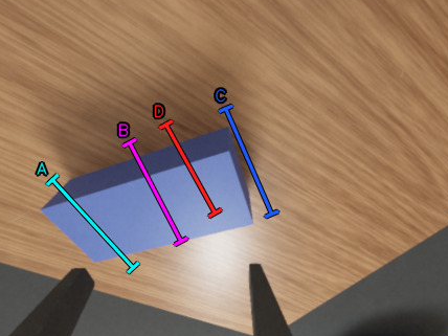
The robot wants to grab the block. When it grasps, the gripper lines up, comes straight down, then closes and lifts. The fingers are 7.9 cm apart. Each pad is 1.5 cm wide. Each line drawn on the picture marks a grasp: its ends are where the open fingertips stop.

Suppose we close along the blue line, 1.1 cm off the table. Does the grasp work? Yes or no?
No
